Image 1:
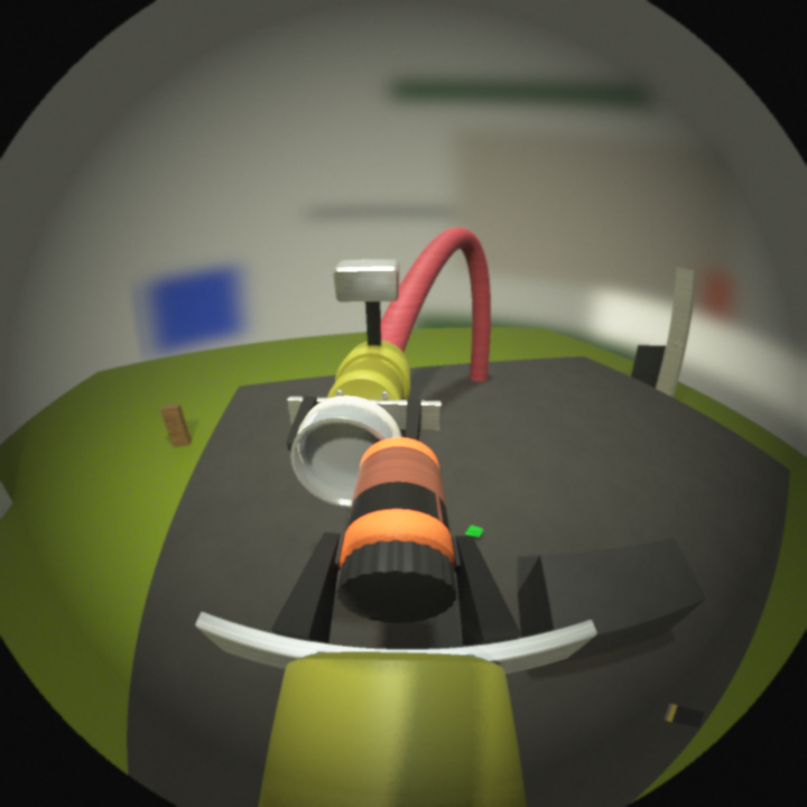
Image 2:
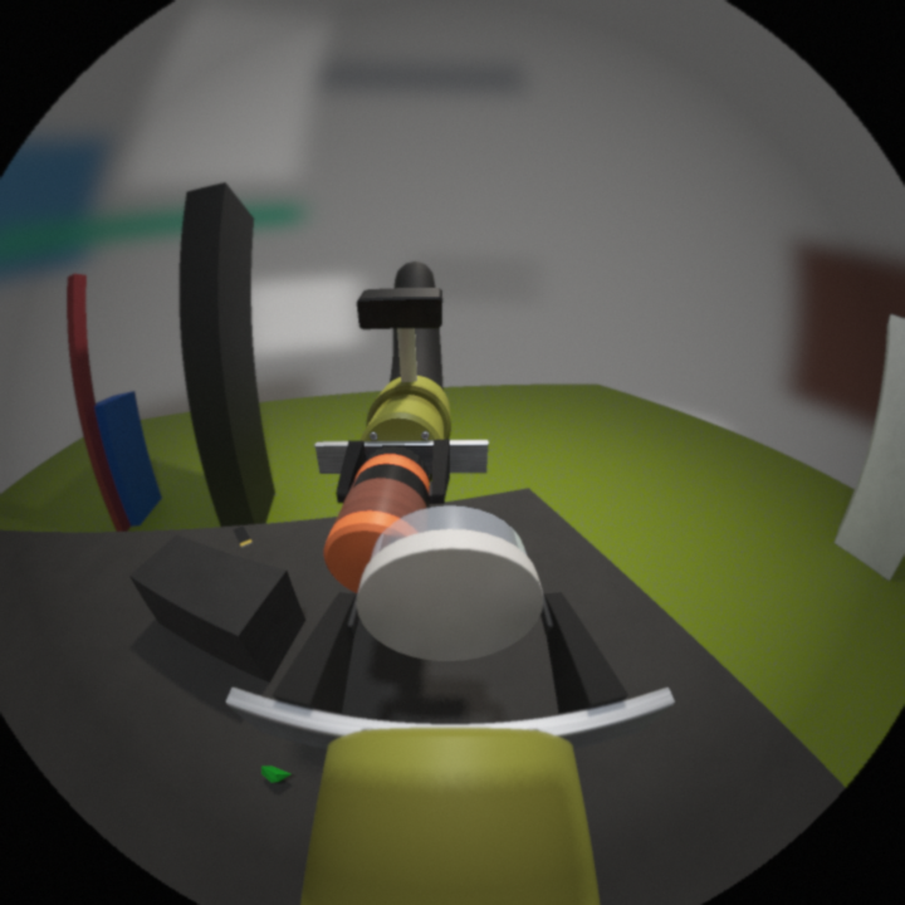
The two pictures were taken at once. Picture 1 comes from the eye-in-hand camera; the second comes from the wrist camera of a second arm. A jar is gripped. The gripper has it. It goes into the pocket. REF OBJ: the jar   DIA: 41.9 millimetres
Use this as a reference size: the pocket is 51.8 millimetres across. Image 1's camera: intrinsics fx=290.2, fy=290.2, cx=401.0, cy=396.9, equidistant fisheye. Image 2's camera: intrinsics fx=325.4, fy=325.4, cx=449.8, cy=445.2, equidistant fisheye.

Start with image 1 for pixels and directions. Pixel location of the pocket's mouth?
(343, 467)

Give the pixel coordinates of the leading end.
(399, 469)

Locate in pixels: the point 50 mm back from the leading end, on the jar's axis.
(397, 542)

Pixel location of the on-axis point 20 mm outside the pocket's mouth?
(336, 491)

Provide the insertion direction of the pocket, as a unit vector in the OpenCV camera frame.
[0.01, -0.38, 0.93]

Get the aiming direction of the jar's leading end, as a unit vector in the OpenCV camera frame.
[0.01, -0.38, 0.93]

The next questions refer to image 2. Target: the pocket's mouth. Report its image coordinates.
(448, 568)

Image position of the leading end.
(372, 567)

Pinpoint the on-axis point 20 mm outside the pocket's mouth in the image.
(447, 537)

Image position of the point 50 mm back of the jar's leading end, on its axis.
(389, 501)

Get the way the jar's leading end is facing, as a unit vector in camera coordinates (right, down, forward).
[0.03, 0.39, -0.92]

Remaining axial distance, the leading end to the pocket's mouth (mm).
0.1 mm

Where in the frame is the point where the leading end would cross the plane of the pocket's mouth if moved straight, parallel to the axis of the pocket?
(372, 568)

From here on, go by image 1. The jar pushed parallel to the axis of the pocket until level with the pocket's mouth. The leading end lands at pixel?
(399, 469)

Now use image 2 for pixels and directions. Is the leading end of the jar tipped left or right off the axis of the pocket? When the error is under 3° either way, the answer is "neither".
neither

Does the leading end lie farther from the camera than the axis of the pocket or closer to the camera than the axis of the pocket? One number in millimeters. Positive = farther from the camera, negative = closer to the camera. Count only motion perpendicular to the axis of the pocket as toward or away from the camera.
4.4

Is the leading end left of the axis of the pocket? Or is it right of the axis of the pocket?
Left

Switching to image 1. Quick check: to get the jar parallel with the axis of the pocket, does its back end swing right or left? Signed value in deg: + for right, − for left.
0

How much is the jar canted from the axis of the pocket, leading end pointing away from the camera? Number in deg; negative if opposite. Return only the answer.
0
